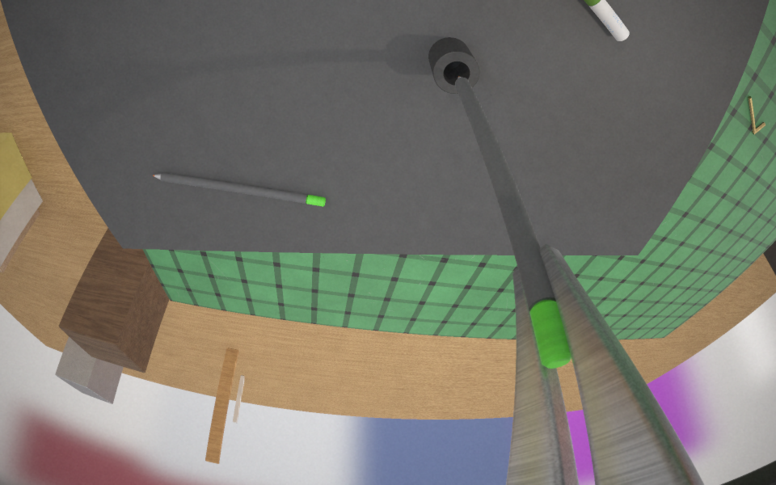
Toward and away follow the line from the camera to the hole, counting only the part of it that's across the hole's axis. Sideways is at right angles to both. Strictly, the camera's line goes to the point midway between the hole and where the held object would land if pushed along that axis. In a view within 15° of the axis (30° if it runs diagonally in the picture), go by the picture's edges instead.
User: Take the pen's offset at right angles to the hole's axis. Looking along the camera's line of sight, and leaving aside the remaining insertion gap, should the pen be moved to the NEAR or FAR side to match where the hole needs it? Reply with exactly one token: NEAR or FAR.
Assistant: NEAR

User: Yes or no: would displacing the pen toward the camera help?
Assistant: Yes

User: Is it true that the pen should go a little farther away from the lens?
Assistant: No
